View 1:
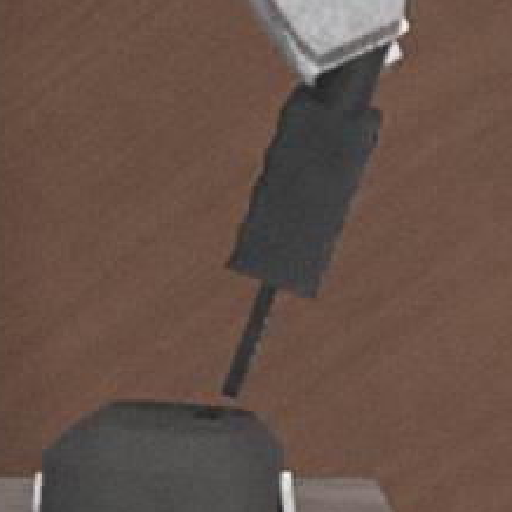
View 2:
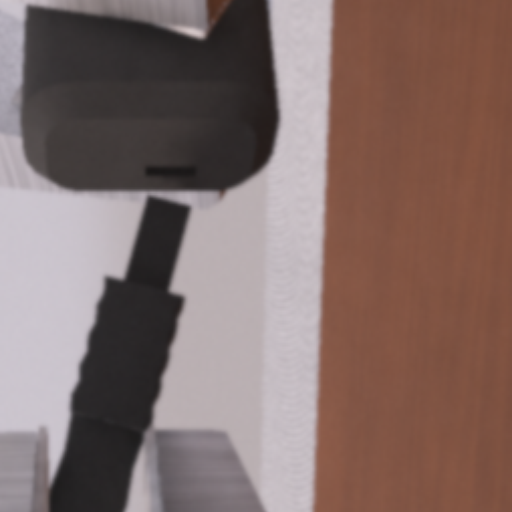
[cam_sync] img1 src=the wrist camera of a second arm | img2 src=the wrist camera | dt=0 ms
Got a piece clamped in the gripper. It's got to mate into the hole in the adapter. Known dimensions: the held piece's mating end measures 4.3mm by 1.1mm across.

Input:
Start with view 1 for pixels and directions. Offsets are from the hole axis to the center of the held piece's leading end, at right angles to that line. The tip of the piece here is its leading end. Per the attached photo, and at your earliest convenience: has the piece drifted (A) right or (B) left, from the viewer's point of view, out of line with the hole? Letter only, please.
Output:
A
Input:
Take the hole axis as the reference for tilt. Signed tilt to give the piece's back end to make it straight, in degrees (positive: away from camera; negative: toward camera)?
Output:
+17.4°
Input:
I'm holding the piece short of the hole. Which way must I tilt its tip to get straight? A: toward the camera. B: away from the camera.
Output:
A
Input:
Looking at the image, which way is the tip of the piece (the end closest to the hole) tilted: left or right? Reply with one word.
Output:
left
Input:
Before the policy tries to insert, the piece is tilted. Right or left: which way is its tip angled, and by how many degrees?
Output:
Left, 15.0 degrees
